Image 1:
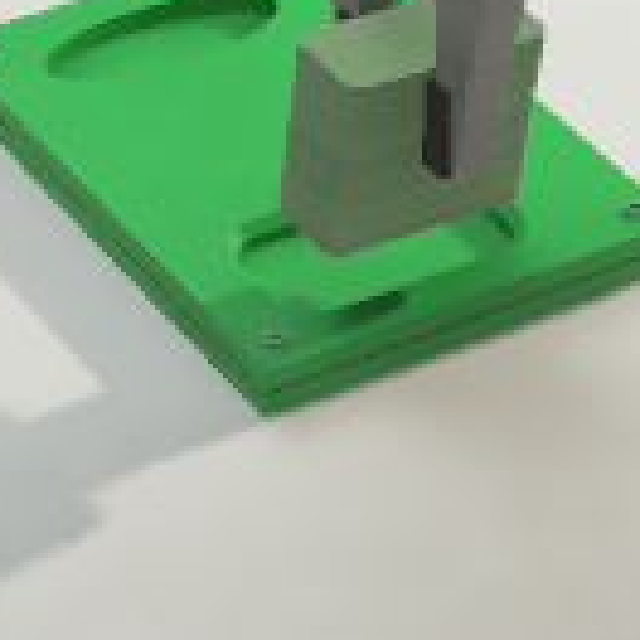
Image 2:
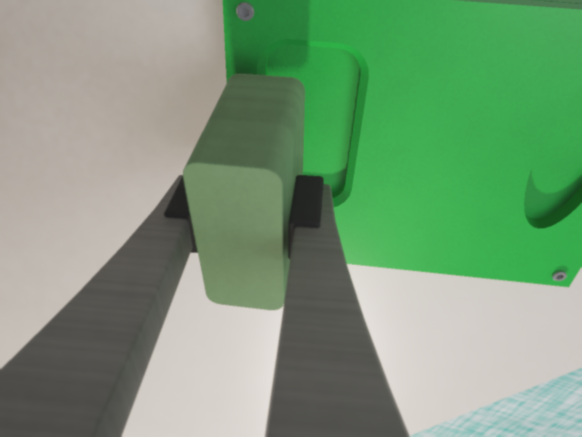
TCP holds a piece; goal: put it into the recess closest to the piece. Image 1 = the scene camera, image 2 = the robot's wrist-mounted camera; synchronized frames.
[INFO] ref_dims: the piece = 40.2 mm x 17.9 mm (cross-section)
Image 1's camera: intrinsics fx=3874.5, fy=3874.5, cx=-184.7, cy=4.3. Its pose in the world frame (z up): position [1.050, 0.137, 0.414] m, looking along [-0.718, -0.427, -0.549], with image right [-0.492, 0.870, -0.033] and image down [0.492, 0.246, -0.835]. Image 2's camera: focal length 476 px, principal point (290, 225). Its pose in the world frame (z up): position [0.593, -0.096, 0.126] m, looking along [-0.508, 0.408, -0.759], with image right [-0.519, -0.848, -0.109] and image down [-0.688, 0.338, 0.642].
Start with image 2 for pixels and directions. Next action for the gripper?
Swing the piece's tail end 4° towards the camera, pivoting on its leading end. Move the piece 9.3 mm right. Then push it straight in.

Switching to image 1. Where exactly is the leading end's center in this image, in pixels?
(398, 200)

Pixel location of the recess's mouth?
(376, 234)

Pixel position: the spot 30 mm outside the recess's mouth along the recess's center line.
(384, 91)

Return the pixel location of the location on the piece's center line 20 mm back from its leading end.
(412, 103)

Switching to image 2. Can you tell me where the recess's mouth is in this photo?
(308, 134)

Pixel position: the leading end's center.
(268, 150)

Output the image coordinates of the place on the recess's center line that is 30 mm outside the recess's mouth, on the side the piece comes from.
(297, 199)

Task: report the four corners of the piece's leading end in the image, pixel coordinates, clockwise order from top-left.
(226, 72), (305, 77), (301, 213), (239, 207)

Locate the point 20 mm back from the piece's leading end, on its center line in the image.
(252, 202)

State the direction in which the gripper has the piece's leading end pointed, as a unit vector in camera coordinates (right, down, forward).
[0.14, -0.68, 0.72]

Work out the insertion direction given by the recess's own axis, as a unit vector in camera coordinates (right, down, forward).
[0.11, -0.64, 0.76]

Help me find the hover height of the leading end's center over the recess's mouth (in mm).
13.9

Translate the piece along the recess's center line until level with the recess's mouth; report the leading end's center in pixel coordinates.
(275, 124)

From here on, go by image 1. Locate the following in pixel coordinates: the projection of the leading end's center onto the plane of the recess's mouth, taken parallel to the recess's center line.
(394, 266)

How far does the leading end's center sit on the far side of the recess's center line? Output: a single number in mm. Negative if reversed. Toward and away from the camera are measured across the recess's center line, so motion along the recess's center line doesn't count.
-8.7

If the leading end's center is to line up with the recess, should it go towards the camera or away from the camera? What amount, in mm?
8.7 mm away
